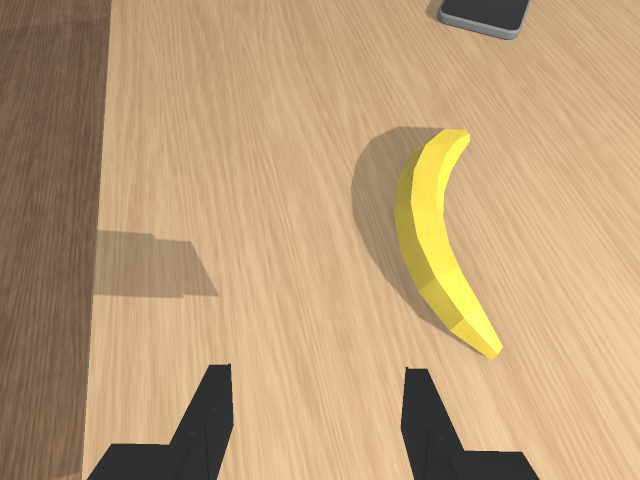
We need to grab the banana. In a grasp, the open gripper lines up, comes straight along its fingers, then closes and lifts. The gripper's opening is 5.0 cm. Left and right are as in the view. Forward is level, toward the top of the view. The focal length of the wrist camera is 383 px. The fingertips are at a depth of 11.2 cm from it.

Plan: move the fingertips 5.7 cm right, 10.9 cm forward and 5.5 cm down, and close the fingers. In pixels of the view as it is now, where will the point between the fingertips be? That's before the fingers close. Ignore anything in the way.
(420, 203)

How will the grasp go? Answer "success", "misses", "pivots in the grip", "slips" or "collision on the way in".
success

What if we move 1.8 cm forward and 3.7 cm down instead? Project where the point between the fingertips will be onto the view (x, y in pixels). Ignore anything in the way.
(317, 360)

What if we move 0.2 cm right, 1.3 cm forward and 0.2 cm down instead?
(322, 354)
